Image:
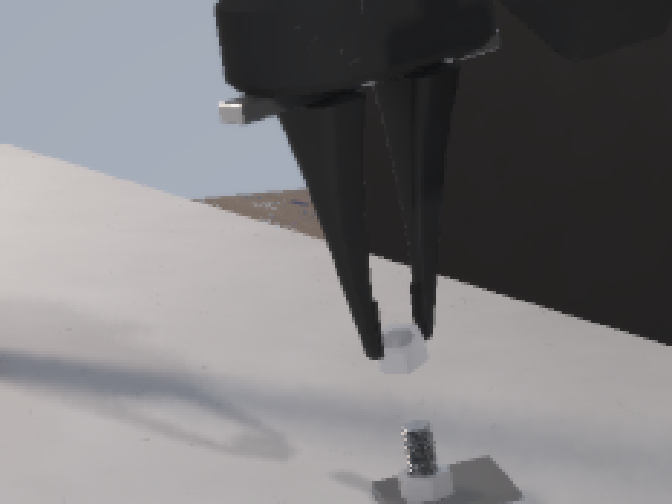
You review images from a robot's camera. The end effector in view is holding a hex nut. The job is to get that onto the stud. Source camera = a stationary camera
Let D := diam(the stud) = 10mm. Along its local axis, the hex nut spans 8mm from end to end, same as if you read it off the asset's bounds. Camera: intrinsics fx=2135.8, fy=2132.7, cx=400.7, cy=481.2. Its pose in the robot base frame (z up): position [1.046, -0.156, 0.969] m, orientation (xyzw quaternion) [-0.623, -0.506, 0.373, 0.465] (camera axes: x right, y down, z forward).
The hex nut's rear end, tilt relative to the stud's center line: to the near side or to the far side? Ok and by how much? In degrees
near side, 19°
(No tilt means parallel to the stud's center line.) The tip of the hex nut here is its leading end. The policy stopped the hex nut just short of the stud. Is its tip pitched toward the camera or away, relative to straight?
Its tip is pitched away from the camera.
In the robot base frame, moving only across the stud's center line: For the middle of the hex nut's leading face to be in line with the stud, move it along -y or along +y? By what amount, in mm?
+y, 1 mm
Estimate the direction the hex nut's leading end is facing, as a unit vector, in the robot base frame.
[-0.31, 0.27, -0.91]
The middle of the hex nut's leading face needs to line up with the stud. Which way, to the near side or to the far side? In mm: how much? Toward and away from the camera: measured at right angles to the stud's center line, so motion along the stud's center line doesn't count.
Unclear from this view: probably between 9 mm to the near side and 5 mm to the far side. I'd look again from closer, or from another side.
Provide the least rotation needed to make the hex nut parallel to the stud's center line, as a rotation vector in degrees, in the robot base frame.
[-6, -18, -3]
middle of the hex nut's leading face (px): (401, 360)
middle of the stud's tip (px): (415, 424)
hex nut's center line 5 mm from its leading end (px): (399, 347)
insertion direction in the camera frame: [0.17, 0.93, 0.32]
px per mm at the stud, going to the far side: 0.9
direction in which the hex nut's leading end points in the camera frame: [0.19, 0.77, 0.61]
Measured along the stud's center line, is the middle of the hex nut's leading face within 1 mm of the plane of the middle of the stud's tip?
no
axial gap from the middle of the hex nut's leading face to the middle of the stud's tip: 23 mm
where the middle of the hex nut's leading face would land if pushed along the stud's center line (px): (413, 425)
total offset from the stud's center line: 1 mm
